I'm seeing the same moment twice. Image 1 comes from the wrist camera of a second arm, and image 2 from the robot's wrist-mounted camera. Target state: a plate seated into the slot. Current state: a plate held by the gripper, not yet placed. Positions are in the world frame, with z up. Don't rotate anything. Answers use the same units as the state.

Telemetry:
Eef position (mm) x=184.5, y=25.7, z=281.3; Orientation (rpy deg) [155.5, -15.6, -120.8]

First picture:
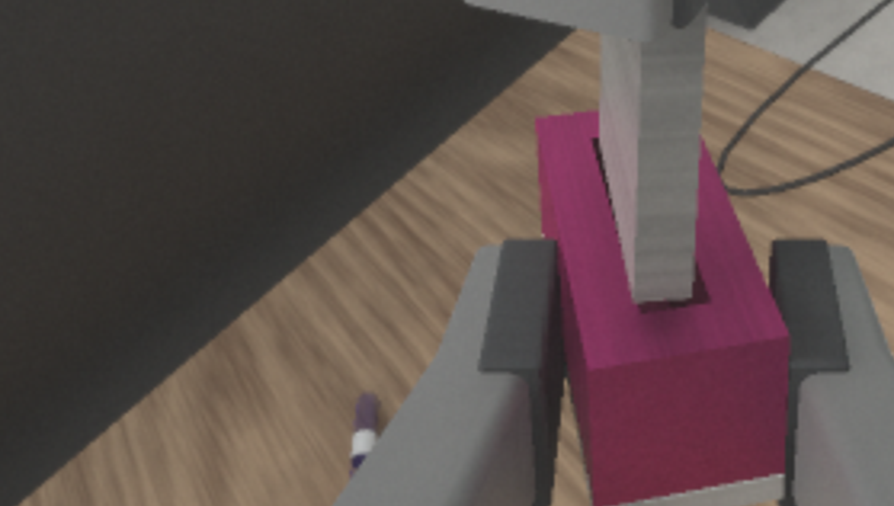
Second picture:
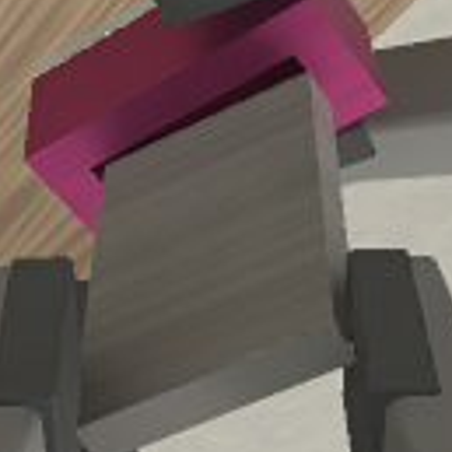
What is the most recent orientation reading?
[155.5, -15.6, -120.8]
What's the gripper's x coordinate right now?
184.5
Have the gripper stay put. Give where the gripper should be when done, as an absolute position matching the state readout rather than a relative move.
x=184.5, y=25.7, z=281.3
